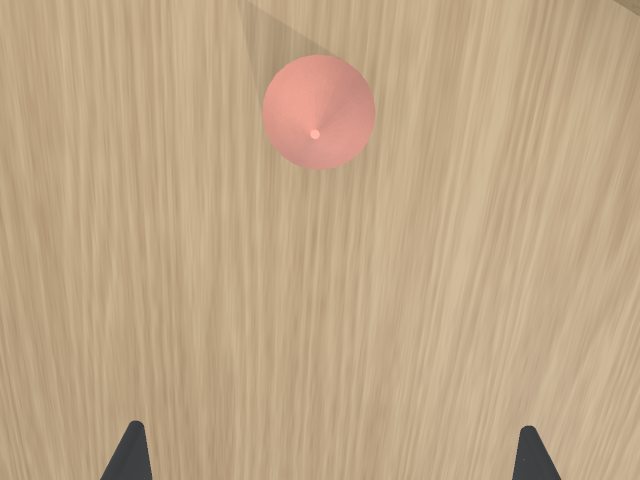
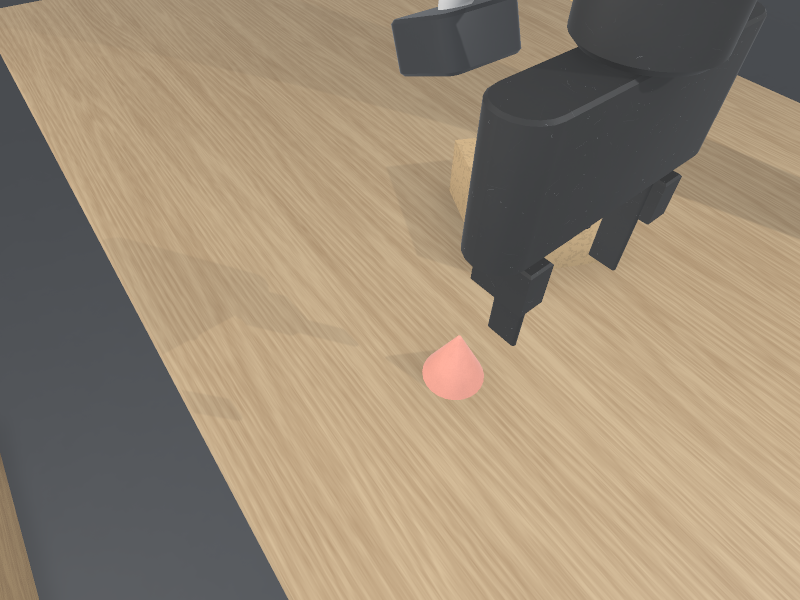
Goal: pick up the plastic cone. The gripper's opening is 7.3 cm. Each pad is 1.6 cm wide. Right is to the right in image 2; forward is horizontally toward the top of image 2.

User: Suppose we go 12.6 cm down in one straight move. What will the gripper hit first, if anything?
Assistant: The table
